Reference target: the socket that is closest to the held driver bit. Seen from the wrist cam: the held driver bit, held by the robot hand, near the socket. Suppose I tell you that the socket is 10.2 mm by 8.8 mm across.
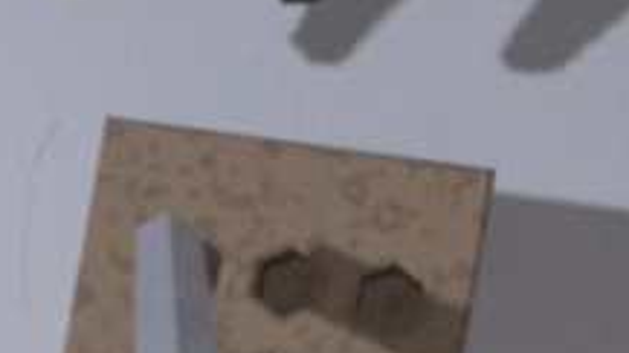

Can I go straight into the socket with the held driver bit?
Not yet. Swing the held driver bit's rear end 8° to the left and 24° toward the top of the picture, pivoting on its tip. Twist it 8° clockwise, as seen from its rear end. Then slide it straight in.
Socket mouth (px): (189, 266)
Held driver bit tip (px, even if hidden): (167, 245)
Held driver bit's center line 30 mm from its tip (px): (172, 320)
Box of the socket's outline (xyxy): [156, 233, 221, 300]
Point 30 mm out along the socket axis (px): (157, 234)
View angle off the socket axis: 11°
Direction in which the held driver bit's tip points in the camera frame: [0.04, -0.36, 0.93]
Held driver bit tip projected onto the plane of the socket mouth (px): (188, 265)
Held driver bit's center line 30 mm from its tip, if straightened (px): (128, 206)
